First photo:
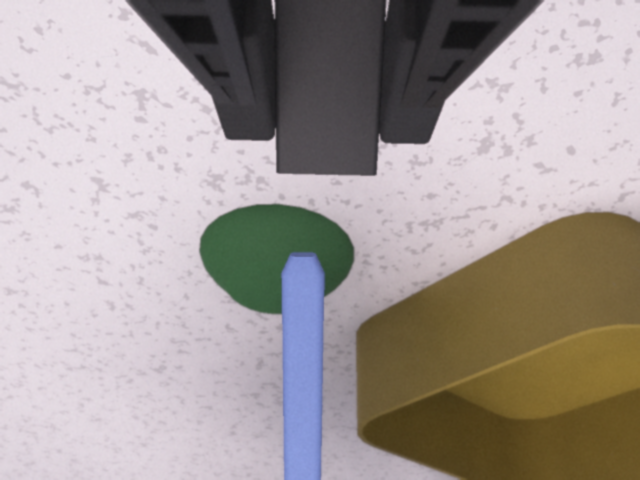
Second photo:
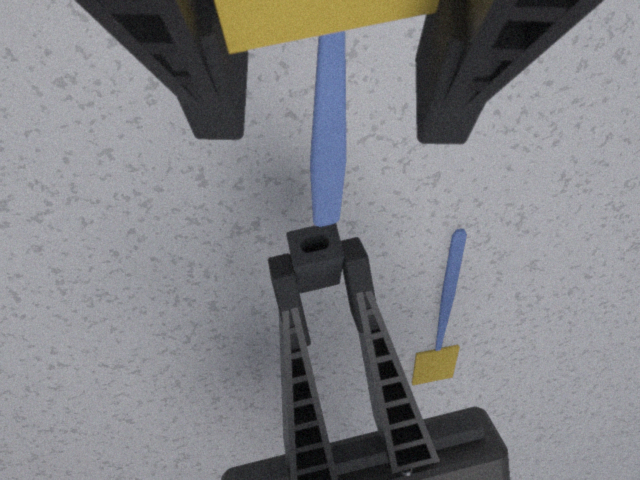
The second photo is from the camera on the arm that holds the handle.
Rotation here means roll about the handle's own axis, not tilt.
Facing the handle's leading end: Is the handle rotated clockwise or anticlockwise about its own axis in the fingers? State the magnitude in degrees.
Clockwise, 14°
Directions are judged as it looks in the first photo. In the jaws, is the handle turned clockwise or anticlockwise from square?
Clockwise
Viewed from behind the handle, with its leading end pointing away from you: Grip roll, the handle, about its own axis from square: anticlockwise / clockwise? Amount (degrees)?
Anticlockwise, 14°
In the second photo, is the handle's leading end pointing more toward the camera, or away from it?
Away
